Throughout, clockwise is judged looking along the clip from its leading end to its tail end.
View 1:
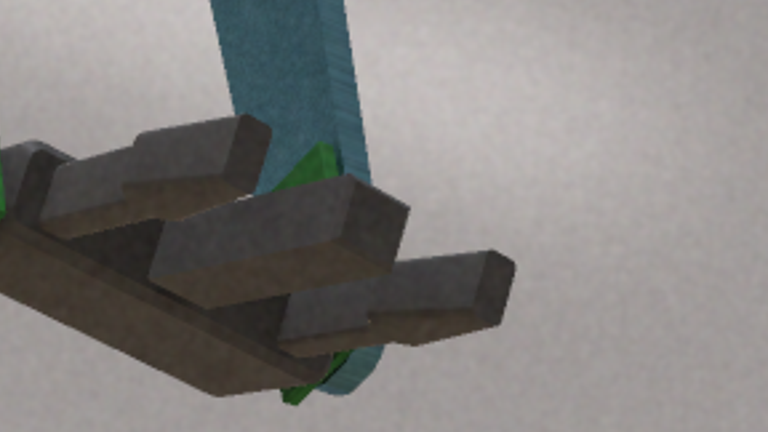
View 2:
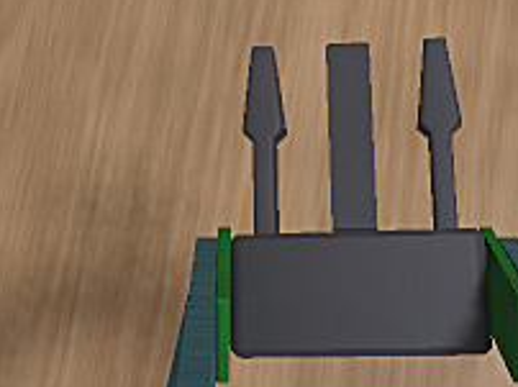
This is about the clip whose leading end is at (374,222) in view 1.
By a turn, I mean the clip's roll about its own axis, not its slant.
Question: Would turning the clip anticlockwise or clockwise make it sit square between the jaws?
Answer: anticlockwise
